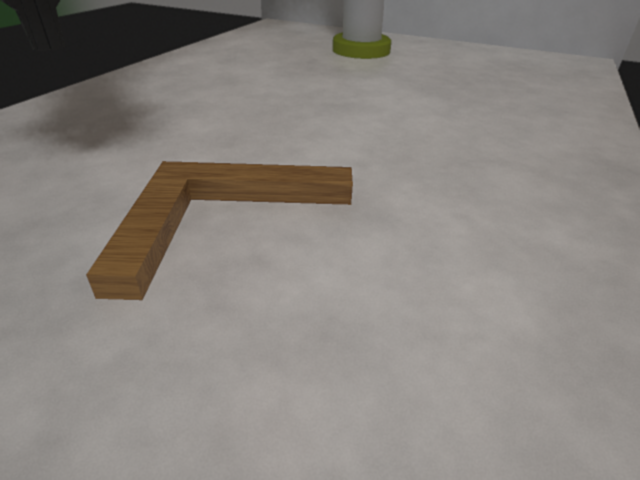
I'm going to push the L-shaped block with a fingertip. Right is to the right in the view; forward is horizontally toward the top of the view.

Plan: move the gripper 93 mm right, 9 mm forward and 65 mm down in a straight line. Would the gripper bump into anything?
No.
